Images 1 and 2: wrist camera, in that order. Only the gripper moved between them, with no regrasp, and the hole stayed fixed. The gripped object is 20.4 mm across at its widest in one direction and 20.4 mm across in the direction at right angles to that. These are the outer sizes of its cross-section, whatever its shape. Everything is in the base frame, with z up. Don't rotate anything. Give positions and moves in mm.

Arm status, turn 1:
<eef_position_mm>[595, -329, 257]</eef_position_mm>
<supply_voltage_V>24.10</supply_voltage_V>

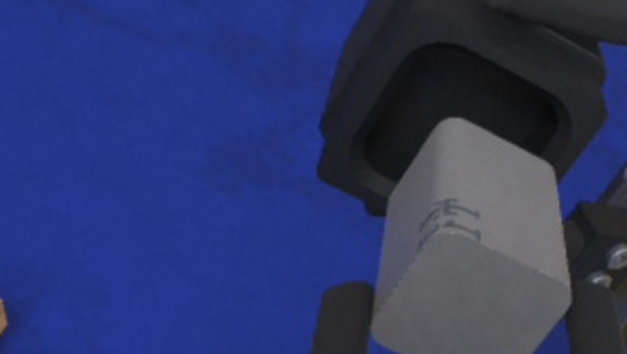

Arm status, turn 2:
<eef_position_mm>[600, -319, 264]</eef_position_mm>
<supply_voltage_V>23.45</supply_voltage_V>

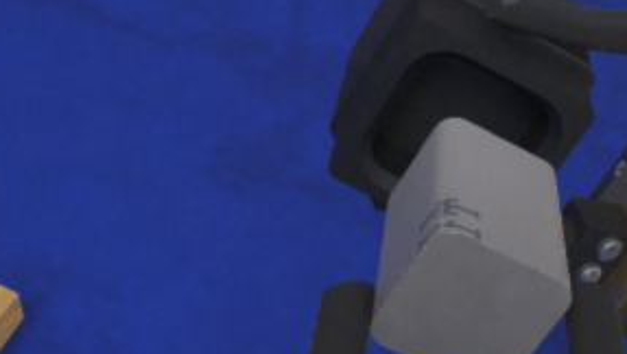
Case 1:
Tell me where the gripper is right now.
[600, -319, 264]
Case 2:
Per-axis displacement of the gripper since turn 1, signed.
[5, 10, 7]
